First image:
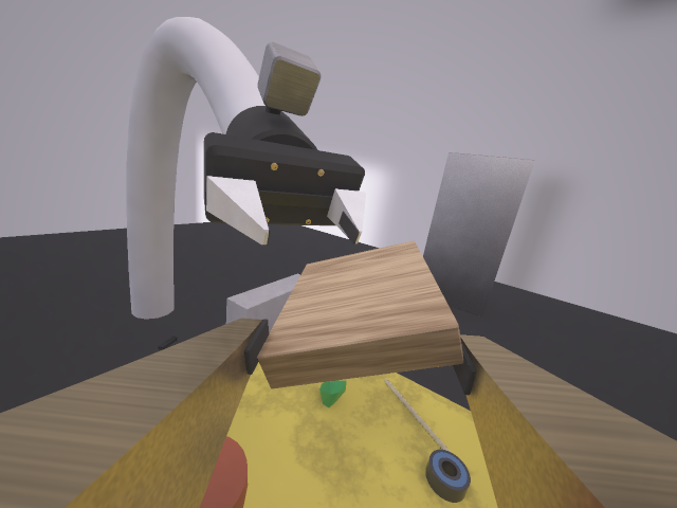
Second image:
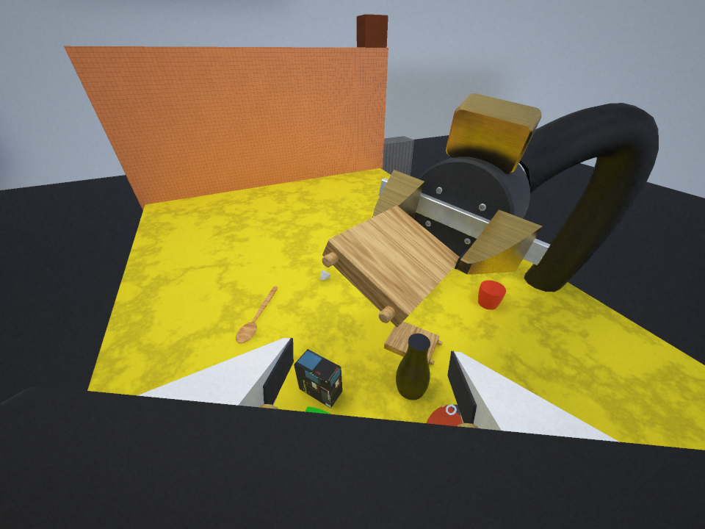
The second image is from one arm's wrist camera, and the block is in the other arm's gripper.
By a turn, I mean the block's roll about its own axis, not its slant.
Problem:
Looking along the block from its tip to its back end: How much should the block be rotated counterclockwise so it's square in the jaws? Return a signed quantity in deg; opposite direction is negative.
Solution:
16

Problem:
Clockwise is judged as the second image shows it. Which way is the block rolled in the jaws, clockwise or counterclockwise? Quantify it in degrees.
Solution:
Clockwise, 16°
